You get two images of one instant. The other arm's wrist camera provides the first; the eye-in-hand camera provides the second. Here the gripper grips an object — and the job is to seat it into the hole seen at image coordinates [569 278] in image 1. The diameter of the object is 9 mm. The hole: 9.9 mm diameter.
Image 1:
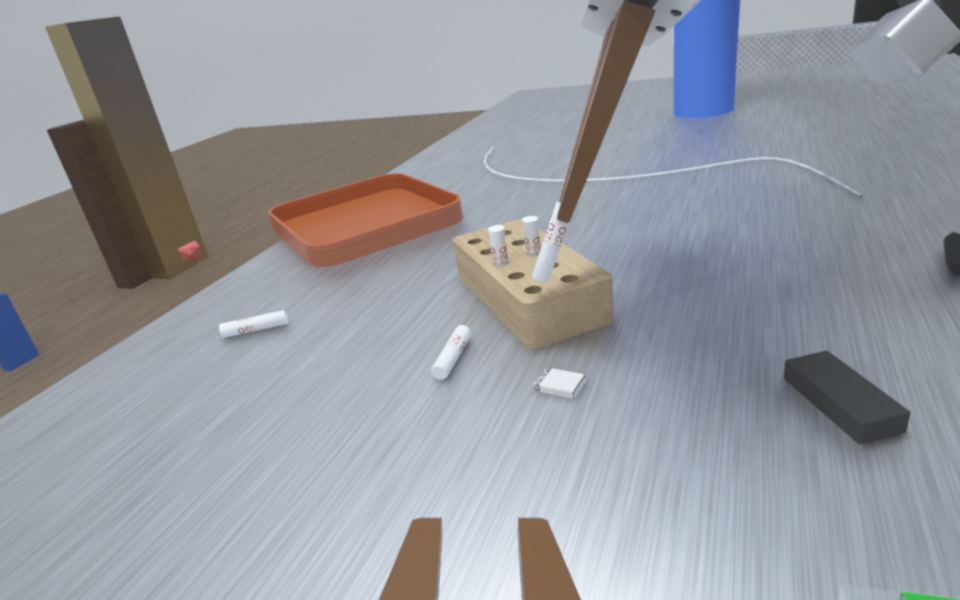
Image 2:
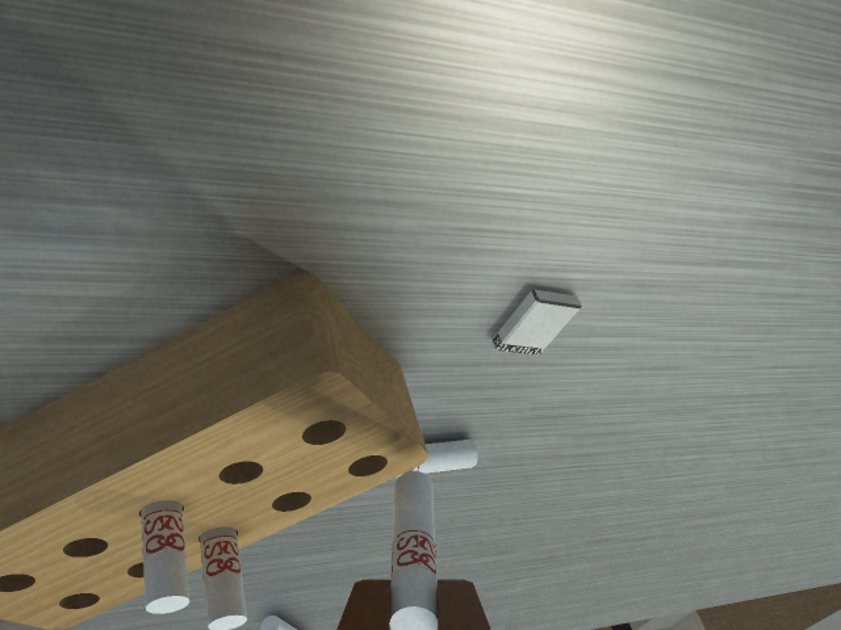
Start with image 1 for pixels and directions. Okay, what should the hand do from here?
Tilt the object's back end 24° left and 15° closer to the camera, pivoting on its tip. Shift the object 15.4 mm right and 18.3 mm farther from the camera. Then slide it straight in.
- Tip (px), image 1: [539, 279]
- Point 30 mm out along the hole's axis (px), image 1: [564, 227]
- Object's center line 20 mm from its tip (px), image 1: [552, 243]
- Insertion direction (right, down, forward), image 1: [0.14, 0.88, 0.45]
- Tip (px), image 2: [413, 484]
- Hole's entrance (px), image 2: [324, 432]
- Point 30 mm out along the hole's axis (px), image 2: [352, 560]
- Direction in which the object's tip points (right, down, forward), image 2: [0.00, -0.45, 0.89]
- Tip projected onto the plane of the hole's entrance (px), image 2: [403, 449]
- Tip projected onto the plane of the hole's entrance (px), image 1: [541, 296]
